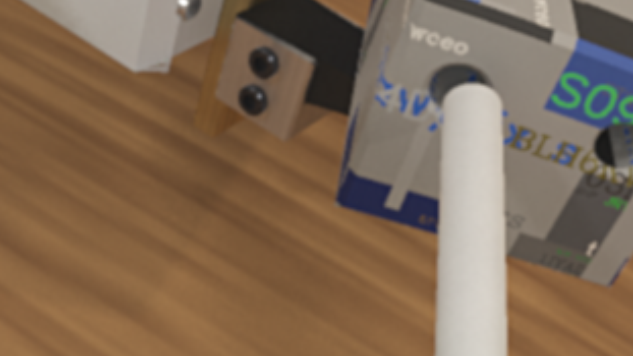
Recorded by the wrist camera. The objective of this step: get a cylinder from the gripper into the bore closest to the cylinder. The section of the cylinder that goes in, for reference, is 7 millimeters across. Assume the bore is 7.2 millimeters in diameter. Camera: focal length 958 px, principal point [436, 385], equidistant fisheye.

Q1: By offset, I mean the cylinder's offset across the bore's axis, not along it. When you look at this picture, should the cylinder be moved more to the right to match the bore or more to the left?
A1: left
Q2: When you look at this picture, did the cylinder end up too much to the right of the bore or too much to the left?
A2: right
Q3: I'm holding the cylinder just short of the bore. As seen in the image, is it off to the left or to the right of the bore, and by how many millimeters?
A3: To the right, 1.7 mm
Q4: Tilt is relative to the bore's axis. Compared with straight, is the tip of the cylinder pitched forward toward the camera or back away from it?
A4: The tip is pitched forward toward the camera.
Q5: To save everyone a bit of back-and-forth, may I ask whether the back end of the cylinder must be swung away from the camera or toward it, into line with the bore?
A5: Toward
